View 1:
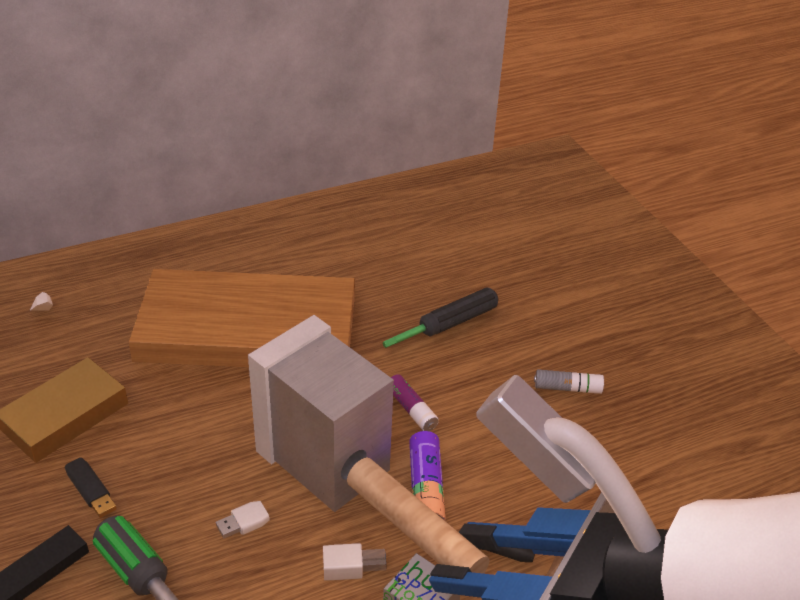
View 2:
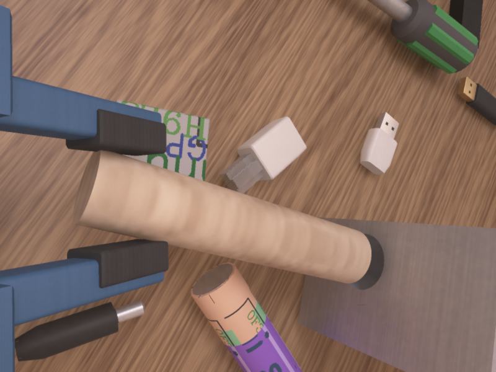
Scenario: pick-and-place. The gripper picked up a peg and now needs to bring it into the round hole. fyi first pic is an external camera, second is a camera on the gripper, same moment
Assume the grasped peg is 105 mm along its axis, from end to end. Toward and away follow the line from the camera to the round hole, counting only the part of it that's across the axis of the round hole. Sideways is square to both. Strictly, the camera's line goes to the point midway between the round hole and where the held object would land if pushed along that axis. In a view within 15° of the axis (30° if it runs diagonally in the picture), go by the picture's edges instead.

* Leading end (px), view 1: [359, 471]
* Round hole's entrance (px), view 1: [353, 464]
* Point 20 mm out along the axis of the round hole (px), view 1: [375, 482]
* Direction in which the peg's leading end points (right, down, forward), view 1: [-0.68, -0.47, 0.57]
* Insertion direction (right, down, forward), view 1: [-0.71, -0.48, 0.51]
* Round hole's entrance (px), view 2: [361, 261]
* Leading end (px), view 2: [349, 256]
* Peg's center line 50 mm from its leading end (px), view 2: [249, 229]
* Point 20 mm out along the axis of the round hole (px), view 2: [325, 254]
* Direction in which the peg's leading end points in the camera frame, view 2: [0.82, 0.27, 0.51]
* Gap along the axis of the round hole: 0.007 m
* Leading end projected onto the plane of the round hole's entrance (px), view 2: [361, 258]
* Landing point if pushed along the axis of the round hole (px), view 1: [352, 465]

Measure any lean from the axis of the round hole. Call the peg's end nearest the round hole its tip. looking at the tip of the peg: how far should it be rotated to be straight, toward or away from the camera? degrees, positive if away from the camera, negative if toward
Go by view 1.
-3°

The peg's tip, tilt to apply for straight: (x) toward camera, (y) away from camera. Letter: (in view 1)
x

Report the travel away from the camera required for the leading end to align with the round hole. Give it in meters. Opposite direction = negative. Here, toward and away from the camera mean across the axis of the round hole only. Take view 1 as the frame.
0.000

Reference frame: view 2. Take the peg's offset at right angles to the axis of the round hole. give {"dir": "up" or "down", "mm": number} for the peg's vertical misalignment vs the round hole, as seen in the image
{"dir": "up", "mm": 1}
